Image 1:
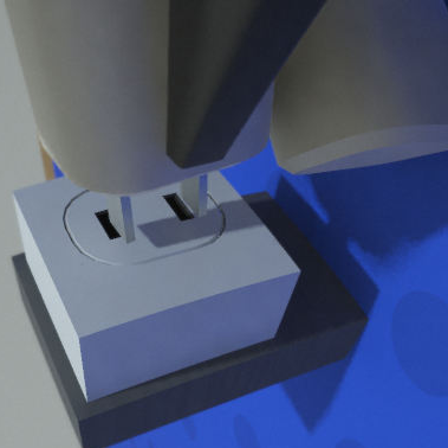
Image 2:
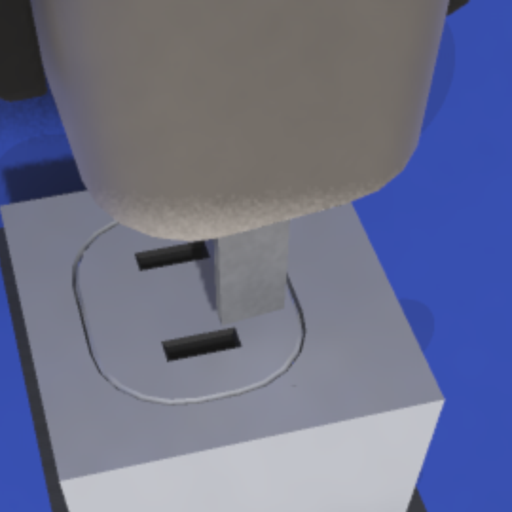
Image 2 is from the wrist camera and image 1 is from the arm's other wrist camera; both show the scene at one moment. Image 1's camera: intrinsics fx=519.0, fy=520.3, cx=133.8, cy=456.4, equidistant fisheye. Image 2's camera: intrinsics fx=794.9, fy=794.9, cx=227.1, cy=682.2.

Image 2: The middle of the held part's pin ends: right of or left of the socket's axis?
Right
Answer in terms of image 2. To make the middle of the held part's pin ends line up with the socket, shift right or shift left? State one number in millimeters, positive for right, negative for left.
-5
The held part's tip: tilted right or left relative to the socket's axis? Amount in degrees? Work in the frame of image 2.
1.2° right
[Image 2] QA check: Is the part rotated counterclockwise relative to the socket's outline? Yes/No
Yes
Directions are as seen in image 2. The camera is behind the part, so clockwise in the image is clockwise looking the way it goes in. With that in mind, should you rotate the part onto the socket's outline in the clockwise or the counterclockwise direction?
Rotate it in the clockwise direction.
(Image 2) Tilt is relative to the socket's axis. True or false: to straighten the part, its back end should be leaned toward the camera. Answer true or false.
false
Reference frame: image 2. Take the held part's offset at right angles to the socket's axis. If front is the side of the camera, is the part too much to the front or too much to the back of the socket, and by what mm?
Too much to the back, 1 mm.
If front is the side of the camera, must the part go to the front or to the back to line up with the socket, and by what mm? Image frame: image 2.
To the front, 1 mm.
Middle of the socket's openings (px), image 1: [144, 214]
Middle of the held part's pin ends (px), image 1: [158, 219]
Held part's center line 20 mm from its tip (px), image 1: [150, 112]
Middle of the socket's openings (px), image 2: [186, 298]
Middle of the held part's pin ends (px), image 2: [230, 264]
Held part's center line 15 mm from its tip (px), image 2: [227, 115]
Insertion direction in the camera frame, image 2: [0.00, 0.39, 0.92]
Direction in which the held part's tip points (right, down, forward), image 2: [0.02, 0.30, 0.95]
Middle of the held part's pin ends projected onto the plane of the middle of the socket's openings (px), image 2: [230, 287]
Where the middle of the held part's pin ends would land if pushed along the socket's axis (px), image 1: [157, 231]
